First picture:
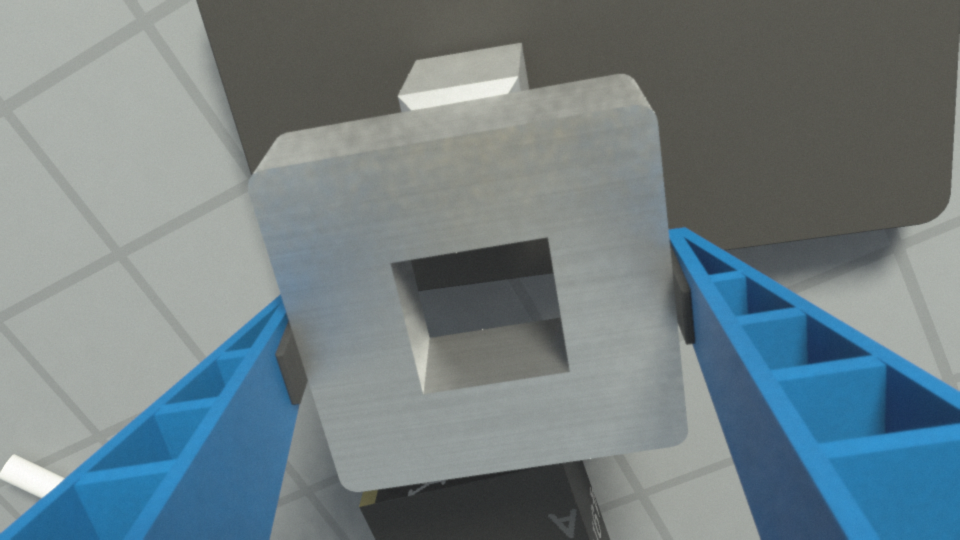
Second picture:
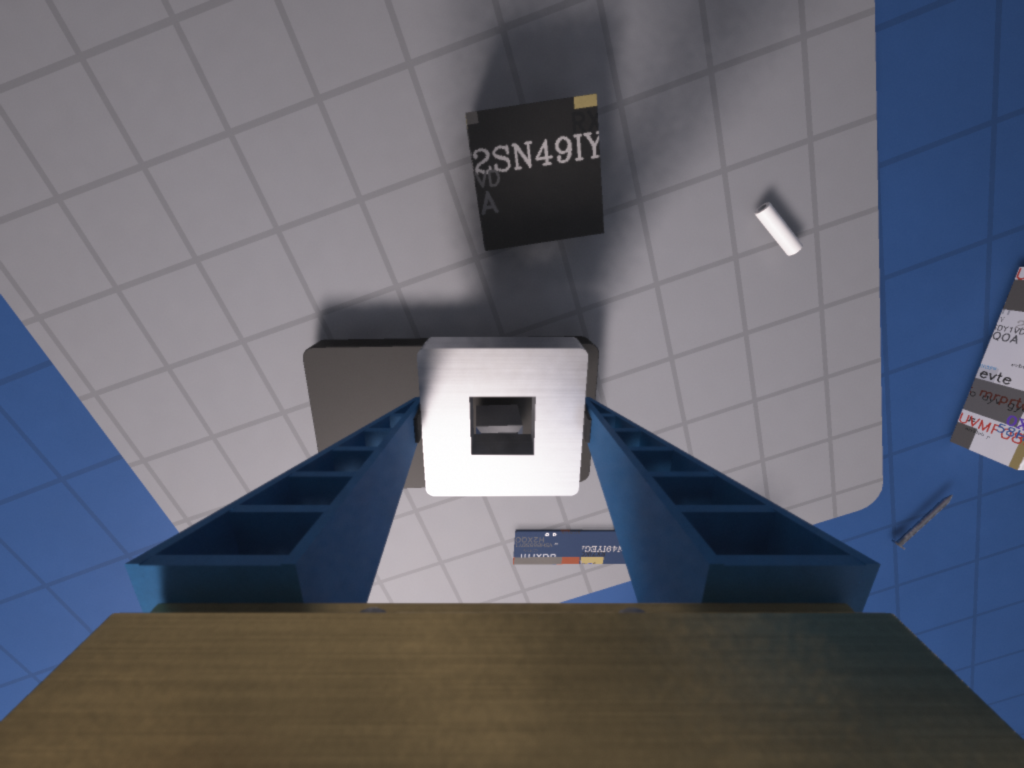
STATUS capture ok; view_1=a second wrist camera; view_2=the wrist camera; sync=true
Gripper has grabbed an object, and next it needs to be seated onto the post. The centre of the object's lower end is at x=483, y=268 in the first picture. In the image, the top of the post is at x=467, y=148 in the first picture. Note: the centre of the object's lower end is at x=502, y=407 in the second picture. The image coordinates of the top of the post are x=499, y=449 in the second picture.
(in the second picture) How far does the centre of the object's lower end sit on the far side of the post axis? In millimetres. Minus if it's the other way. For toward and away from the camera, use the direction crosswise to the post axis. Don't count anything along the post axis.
-19.0

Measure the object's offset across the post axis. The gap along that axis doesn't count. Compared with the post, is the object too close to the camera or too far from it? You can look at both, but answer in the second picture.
Too close

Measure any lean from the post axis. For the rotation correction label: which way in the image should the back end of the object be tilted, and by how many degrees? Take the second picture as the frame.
Right, 4°

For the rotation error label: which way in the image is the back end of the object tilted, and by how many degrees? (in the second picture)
Left, 4°

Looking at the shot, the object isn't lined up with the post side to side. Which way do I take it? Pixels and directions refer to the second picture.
Left
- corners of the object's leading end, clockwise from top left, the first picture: x=269, y=135, x=636, y=70, x=669, y=384, x=357, y=431
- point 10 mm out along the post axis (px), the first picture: x=462, y=171
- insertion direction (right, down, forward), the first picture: [0.06, -0.45, 0.89]
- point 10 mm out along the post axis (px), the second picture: x=501, y=461
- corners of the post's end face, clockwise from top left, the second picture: x=481, y=433, x=518, y=432, x=517, y=464, x=481, y=465
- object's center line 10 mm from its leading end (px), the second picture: x=502, y=418
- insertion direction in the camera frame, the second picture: [-0.06, -0.33, 0.94]
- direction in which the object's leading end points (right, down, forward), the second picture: [0.00, -0.33, 0.94]
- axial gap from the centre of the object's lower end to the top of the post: 3.1 mm
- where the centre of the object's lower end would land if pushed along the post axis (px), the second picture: x=502, y=404
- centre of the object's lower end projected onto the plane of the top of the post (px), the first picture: x=484, y=259
